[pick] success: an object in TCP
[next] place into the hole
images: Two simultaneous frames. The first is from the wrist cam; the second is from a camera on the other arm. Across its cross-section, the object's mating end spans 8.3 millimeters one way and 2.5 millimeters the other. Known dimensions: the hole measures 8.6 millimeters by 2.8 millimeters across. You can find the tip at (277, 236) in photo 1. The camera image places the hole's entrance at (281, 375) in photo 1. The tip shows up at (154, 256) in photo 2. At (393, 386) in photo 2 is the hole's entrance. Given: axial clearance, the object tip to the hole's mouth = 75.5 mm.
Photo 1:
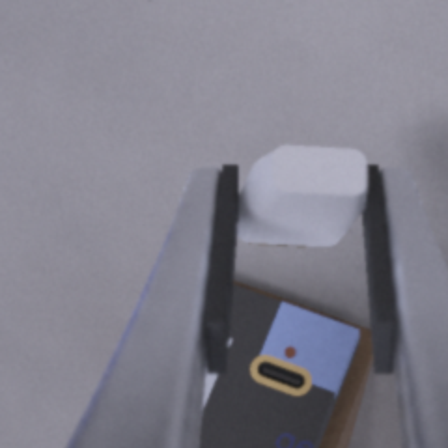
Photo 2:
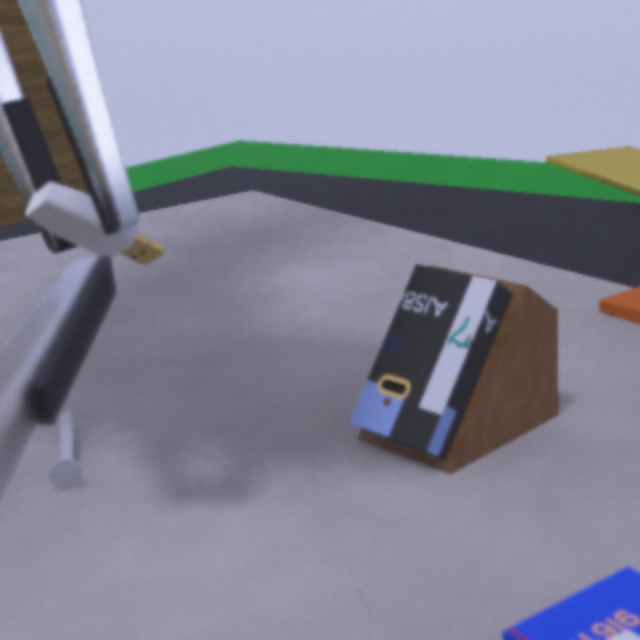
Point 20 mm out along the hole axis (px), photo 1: (272, 343)
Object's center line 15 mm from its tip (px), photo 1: (301, 199)
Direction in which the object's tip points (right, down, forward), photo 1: [-0.19, 0.25, 0.95]
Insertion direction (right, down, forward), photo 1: [0.04, 0.34, 0.94]
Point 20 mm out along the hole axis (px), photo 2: (343, 359)
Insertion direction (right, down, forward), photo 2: [0.57, 0.37, 0.73]
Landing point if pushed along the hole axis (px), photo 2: (380, 379)
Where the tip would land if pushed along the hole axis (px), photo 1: (308, 389)
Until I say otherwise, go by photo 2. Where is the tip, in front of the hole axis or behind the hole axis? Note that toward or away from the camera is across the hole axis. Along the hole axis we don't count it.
Behind
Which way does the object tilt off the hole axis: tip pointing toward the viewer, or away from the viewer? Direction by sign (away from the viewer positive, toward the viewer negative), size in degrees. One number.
-14
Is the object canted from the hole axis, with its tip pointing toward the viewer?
Yes
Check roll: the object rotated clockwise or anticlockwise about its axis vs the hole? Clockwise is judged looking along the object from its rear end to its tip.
Anticlockwise
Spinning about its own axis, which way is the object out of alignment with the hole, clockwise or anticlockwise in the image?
It's out anticlockwise.
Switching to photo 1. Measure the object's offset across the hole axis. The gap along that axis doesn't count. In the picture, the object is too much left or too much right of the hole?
Too much right
